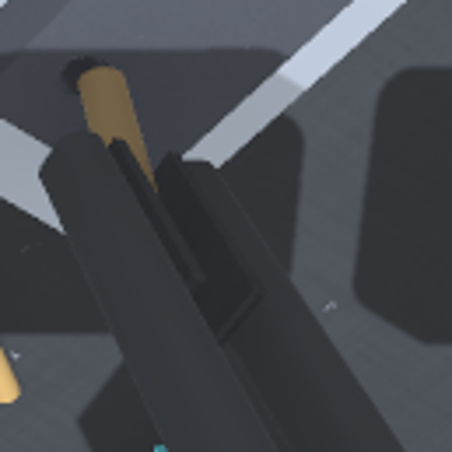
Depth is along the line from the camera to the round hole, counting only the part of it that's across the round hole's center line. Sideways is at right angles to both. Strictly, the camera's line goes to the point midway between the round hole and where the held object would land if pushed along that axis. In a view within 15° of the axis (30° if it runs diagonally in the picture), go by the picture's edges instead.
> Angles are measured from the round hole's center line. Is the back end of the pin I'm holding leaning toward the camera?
No.
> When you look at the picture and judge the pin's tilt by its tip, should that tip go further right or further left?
The tip should go further left.
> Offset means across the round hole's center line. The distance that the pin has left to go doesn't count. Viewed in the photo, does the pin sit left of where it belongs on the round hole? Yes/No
No
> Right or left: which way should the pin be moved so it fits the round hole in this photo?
left
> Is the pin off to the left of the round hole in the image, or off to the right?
It's off to the right.
